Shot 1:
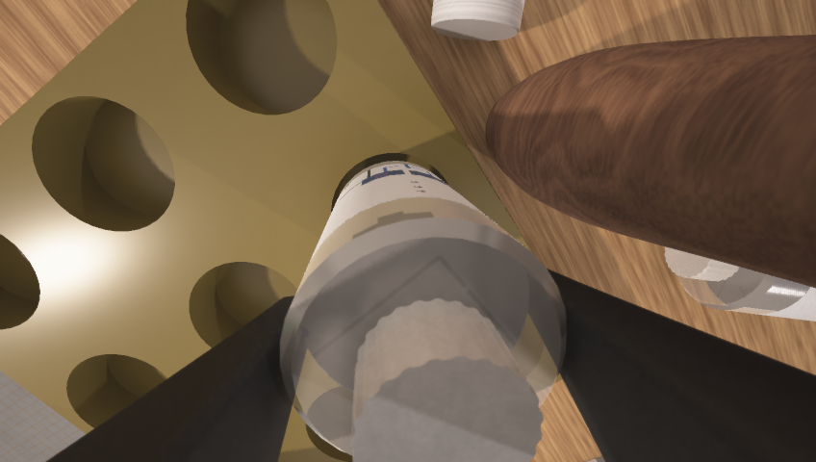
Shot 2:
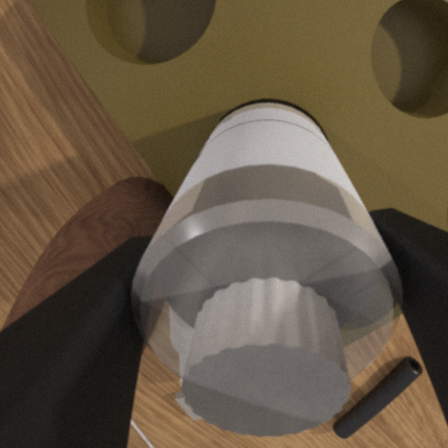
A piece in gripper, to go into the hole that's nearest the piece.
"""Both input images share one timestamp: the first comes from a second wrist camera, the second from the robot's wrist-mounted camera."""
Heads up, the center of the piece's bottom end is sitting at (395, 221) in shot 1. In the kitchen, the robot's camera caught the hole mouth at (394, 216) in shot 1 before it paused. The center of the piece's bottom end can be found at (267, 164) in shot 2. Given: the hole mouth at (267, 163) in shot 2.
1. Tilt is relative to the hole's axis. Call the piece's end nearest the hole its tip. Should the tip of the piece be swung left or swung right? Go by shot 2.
It should be swung left.
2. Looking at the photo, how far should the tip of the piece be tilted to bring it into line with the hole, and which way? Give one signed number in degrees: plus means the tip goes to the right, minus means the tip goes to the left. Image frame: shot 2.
-4.0°
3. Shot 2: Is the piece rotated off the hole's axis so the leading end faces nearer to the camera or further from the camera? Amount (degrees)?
nearer, 0.6 deg
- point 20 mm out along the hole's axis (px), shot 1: (393, 234)
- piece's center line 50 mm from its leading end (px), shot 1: (410, 283)
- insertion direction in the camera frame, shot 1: [-0.04, -0.32, 0.95]
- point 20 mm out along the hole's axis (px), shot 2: (272, 183)
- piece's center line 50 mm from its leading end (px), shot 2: (267, 242)
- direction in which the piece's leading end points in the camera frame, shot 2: [0.03, -0.34, 0.94]
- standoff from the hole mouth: 3 mm
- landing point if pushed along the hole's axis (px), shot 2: (266, 161)
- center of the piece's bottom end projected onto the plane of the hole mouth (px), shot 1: (395, 218)
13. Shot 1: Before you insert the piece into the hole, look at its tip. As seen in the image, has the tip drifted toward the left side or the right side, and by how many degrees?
The left side, 3.7 degrees
